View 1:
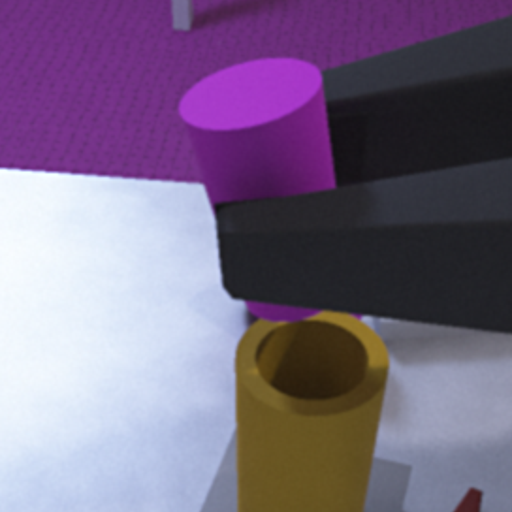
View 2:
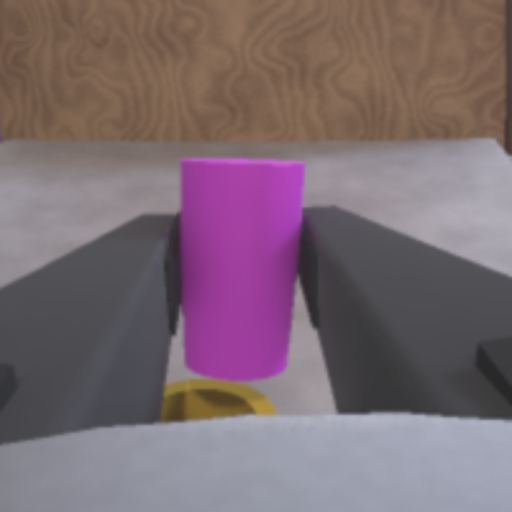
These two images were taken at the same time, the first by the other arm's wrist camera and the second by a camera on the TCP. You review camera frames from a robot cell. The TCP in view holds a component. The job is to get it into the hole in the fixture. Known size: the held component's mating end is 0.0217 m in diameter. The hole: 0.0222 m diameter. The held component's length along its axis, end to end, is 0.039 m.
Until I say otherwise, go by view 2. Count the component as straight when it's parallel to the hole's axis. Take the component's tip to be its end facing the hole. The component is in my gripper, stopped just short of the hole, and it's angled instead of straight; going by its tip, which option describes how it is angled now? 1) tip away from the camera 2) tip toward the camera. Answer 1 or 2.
2
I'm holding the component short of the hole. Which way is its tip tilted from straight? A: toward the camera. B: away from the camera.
A
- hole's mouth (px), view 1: [312, 358]
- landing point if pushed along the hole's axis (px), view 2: [238, 409]
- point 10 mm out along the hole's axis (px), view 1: [315, 319]
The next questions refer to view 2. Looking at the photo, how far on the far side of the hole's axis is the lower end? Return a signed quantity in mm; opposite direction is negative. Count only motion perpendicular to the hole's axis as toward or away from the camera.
2.6
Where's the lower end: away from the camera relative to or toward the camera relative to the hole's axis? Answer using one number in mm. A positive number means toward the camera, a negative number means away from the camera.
-2.6
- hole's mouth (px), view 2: [198, 419]
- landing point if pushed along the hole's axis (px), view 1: [291, 332]
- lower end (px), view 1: [294, 288]
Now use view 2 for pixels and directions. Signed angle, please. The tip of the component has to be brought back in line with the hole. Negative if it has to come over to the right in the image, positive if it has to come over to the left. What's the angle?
-5°
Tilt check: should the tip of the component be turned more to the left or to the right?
right
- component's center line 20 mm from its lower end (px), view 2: [239, 261]
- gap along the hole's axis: 11.1 mm
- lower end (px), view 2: [235, 363]
